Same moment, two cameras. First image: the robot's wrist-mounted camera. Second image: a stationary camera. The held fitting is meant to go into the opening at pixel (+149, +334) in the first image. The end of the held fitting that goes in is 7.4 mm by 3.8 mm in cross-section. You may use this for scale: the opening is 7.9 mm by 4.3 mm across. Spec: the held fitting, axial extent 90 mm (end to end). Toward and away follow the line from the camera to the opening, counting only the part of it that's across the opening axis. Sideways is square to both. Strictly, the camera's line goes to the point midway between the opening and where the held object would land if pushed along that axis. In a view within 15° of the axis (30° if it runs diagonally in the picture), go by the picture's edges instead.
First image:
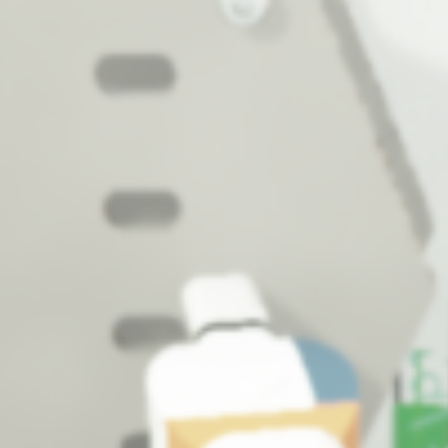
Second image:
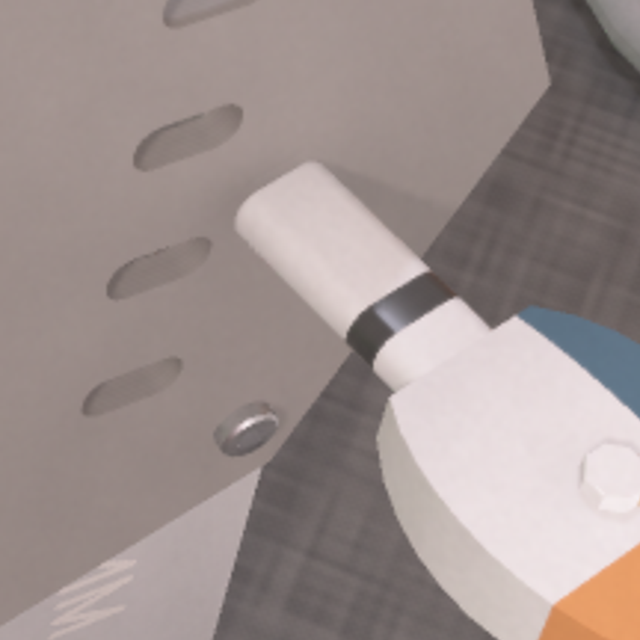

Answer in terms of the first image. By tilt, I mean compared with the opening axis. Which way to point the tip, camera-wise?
Toward the camera.

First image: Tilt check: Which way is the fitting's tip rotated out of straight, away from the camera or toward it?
The tip is rotated 3° away from the camera.

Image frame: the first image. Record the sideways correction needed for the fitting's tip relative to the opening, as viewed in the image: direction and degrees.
Right, 10°

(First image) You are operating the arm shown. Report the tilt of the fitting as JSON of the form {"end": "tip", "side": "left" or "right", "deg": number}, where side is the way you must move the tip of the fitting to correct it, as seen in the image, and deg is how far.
{"end": "tip", "side": "right", "deg": 10}

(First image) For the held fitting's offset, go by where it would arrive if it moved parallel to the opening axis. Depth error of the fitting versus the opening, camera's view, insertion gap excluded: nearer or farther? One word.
nearer

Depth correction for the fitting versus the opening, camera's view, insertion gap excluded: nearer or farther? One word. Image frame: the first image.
farther
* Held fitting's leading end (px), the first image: (220, 293)
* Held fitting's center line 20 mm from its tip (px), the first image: (244, 379)
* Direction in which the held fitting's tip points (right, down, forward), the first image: [-0.17, -0.56, 0.81]
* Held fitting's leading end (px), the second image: (276, 194)
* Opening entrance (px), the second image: (159, 268)
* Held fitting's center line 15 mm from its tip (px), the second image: (436, 353)
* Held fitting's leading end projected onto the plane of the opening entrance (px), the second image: (269, 185)
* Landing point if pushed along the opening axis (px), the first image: (220, 290)
